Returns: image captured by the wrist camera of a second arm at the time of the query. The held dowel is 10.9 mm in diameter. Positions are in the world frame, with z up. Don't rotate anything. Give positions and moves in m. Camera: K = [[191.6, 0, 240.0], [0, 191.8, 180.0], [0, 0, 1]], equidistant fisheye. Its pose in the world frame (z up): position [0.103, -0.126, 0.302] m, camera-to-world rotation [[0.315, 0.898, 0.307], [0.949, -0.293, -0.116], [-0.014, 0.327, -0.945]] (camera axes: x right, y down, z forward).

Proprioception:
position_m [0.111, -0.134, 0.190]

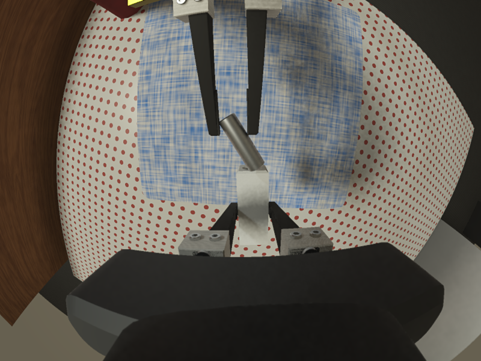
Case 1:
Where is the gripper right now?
[0.111, -0.134, 0.190]
